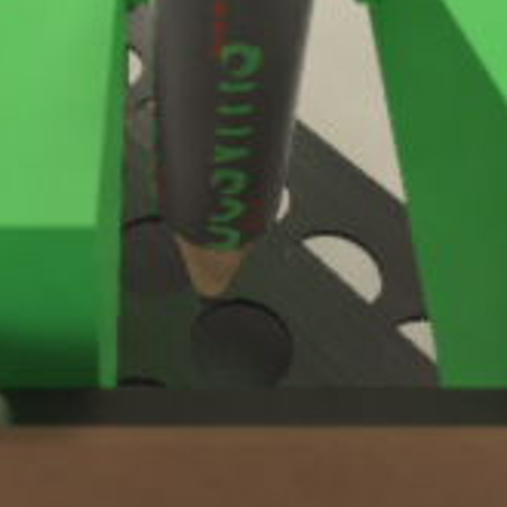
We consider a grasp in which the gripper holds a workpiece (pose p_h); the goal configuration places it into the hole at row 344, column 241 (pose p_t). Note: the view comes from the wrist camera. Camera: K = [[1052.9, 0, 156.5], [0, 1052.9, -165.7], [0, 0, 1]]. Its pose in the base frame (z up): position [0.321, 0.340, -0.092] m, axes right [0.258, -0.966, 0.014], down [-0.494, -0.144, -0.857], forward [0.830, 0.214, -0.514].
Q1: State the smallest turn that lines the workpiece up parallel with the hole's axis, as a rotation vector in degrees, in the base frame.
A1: [-2, 12, 0]

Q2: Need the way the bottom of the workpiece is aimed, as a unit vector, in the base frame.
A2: [0.21, 0.04, -0.98]

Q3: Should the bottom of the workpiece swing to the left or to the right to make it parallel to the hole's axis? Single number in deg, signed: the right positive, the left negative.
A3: 1

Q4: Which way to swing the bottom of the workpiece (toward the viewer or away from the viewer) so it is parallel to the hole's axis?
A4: Toward

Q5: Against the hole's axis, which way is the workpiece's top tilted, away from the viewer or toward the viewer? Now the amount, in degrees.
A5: Toward, 12°

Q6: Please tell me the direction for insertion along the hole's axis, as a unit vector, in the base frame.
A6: [0.00, 0.00, -1.00]

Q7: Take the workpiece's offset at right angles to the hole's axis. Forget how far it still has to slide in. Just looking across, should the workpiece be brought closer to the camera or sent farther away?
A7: farther away

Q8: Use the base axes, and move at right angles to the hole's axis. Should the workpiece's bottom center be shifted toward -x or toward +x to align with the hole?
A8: +x

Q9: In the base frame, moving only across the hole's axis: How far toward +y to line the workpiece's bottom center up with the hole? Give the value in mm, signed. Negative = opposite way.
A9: -5

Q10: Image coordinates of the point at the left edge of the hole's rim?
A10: (190, 338)

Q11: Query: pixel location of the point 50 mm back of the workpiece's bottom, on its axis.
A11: (221, 140)

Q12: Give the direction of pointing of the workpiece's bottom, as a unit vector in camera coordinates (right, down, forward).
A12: [0.00, 0.73, 0.69]

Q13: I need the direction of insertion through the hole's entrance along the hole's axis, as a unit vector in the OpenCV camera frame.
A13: [-0.01, 0.86, 0.51]

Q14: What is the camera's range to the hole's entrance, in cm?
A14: 20.4 cm

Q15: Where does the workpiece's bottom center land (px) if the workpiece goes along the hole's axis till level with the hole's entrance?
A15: (203, 373)
